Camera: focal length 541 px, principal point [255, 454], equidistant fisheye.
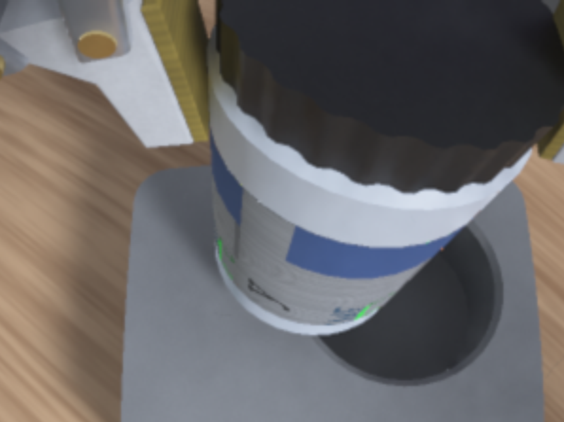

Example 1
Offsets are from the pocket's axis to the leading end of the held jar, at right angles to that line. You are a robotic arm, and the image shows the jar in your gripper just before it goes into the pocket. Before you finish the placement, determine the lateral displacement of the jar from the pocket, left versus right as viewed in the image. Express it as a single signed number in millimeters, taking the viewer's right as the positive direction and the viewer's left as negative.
-27.3 mm
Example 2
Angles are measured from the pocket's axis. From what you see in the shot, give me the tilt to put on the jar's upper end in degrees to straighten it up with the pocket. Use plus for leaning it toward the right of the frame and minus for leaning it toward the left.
-9°
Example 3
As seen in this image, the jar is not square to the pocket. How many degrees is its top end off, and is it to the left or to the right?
9 degrees, to the right
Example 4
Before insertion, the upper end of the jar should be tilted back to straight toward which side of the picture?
Left
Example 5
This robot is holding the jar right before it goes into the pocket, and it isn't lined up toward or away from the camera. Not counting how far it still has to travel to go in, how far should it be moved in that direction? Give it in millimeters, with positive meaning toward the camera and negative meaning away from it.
+1.5 mm
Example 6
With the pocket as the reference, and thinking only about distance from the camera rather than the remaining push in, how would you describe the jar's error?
Further from the camera than the target
